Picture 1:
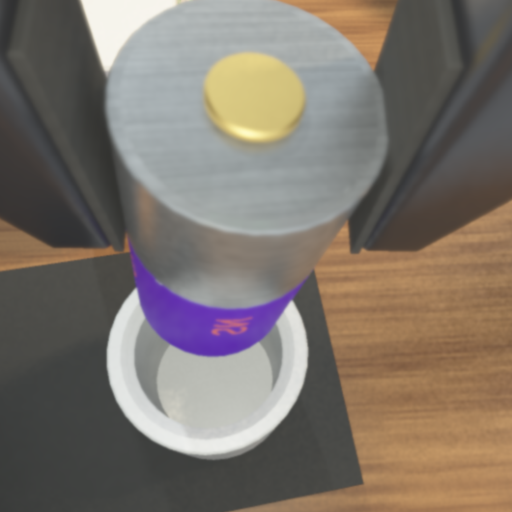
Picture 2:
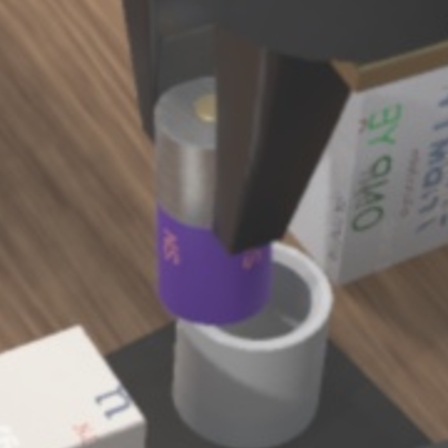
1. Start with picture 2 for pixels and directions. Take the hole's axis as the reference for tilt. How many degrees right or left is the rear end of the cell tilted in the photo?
3° left.
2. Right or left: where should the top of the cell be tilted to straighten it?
right
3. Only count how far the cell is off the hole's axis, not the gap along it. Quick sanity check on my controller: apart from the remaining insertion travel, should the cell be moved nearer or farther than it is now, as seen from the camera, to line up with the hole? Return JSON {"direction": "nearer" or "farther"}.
{"direction": "farther"}
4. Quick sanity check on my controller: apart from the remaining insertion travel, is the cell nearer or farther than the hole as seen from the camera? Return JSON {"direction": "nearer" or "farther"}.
{"direction": "nearer"}
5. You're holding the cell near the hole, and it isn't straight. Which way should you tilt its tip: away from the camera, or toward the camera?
away
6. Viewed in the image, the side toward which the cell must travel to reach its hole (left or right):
Right
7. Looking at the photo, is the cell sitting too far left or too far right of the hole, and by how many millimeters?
Too far left, 9.5 mm
